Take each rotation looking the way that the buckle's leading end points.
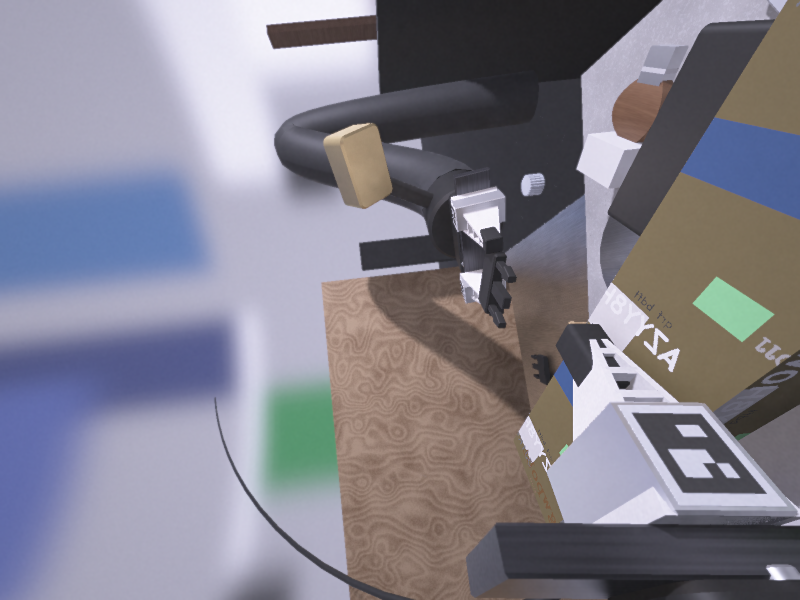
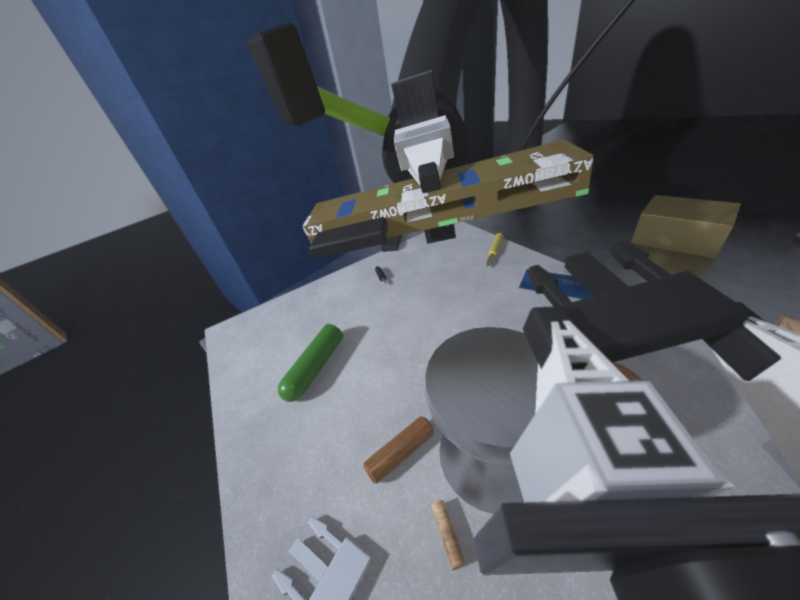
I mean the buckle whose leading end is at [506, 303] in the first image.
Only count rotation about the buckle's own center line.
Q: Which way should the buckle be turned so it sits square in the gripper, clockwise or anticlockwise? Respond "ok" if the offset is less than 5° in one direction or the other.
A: clockwise
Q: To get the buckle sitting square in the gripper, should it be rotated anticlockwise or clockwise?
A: clockwise
